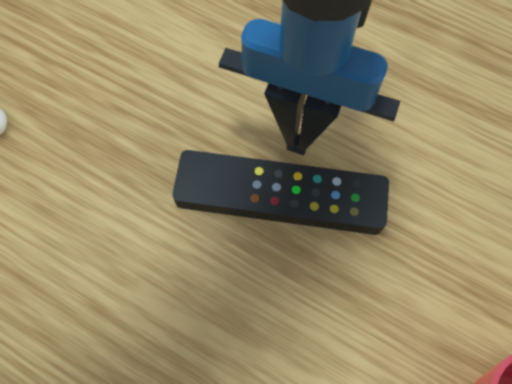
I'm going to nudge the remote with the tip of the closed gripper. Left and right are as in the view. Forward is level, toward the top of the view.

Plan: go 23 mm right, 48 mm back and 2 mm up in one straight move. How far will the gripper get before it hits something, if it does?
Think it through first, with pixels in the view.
Path of the gripper's tip: [296, 147] to [326, 199]
Height above the table: 8 mm to 10 mm
After 16 mm, a finger hits the remote at [314, 166].
Answer: About 16 mm
